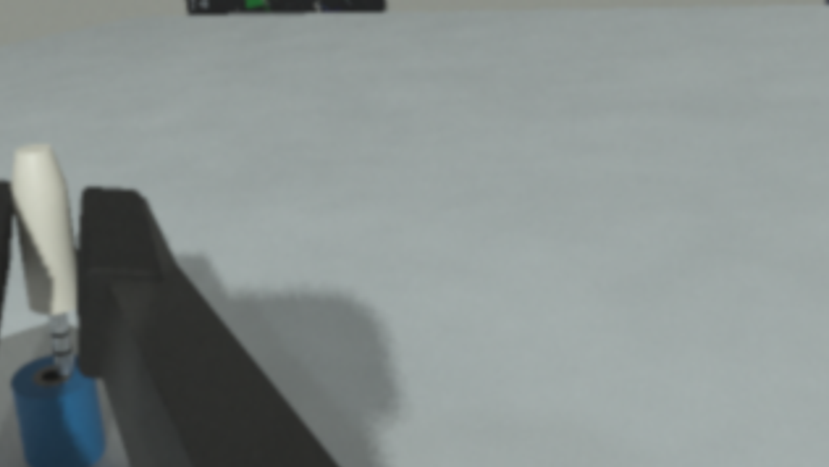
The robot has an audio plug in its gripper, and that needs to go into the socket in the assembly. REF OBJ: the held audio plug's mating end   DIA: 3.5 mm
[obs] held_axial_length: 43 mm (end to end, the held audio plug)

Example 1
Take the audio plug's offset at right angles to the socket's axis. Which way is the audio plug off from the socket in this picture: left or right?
right
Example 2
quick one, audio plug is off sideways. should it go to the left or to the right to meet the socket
to the left
